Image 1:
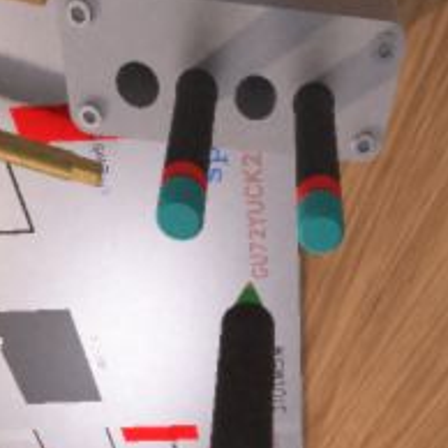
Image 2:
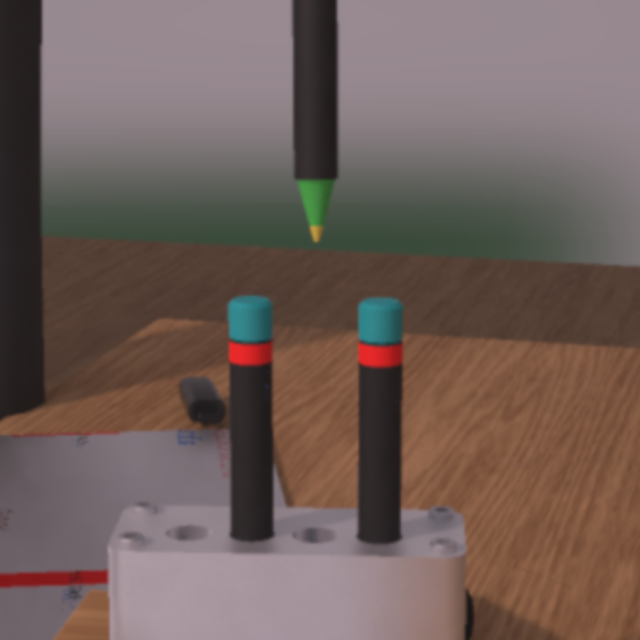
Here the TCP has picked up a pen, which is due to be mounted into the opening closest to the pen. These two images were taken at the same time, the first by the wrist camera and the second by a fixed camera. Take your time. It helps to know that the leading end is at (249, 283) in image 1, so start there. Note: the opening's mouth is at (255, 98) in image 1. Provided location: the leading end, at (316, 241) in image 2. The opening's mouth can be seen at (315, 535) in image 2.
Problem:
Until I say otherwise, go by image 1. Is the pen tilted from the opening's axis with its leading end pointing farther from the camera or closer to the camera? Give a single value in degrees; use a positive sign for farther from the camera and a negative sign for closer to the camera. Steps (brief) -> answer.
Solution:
Leading end at (249, 283)
30 mm back along its center line: (245, 375)
If it were straight, that would be at (246, 387)
The difference has a component of 11.4 px closer to the camera
At about 3.96 px/mm, that's 11.4 / 3.96 = 2.9 mm
Its back end leans asin(2.9 / 30) = 6° that way, so its leading end points farther from the camera
=> 6
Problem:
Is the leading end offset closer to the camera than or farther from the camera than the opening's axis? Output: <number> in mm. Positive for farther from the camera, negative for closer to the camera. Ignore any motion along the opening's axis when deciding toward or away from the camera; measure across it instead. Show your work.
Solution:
Image 1: leading end at (249, 283), opening at (255, 98)
Image 2: leading end at (316, 241), opening at (315, 535)
Let g be the gap along the axis, d the offset away from image 1's camera, and s the offset to the right in image 1
s ≈ 0.2 mm
In image 1 it looks 33.1 mm out along the axis: 0.41 g + 0.91 d = 33.1
In image 2 it looks 68.1 mm out along the axis: 0.94 g - 0.33 d = 68.1
Solving: g = 73.6 mm, d = 3.2 mm
=> 3.2
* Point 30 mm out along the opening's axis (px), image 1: (253, 158)
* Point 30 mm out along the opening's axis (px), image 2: (315, 416)
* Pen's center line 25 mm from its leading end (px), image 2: (315, 134)
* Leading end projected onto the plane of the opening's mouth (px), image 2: (316, 539)
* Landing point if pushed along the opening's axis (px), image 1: (255, 110)
